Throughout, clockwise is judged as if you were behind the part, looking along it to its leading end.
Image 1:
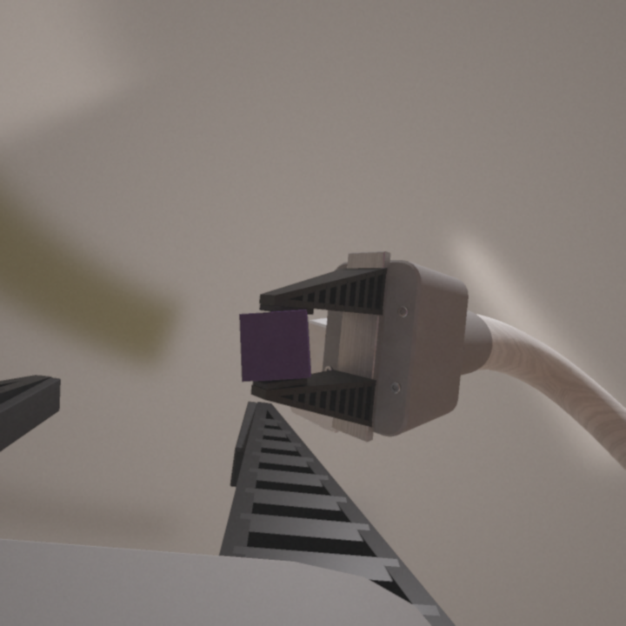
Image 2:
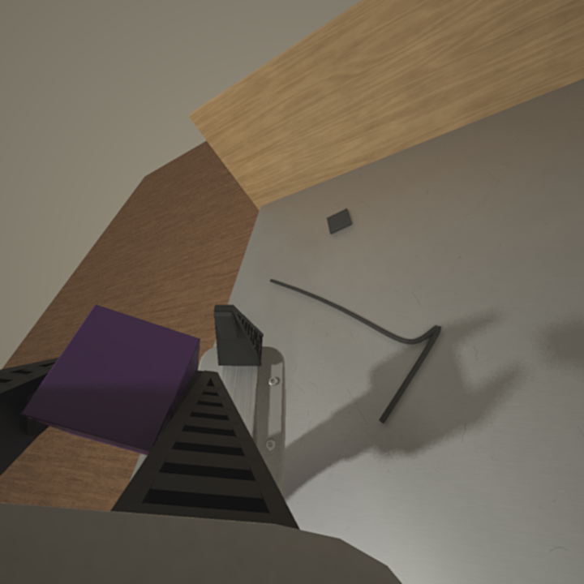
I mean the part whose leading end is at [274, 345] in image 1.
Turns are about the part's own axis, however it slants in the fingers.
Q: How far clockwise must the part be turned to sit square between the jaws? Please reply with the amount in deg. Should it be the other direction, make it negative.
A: -9

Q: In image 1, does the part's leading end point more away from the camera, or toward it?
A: Toward

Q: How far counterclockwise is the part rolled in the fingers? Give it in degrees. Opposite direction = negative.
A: -9

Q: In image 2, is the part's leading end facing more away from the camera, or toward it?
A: Away
